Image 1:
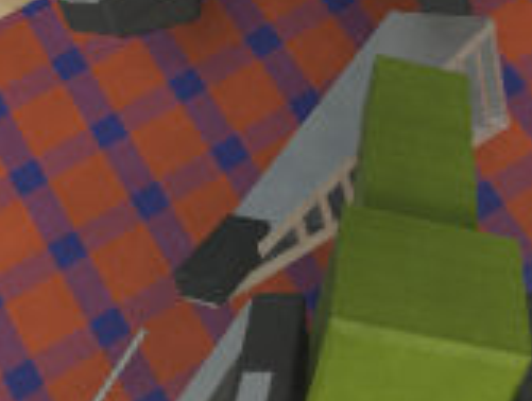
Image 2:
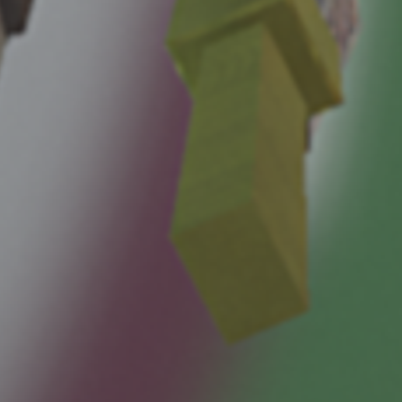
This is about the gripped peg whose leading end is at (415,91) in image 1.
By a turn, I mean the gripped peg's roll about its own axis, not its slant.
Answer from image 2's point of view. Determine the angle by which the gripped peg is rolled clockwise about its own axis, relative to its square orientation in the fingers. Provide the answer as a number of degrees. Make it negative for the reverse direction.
-15
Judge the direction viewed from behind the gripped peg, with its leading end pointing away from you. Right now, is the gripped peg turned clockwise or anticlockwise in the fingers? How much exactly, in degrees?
15 degrees clockwise
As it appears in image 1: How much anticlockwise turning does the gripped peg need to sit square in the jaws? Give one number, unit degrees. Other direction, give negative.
15
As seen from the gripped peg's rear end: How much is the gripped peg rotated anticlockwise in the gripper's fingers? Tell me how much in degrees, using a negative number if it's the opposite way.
-15
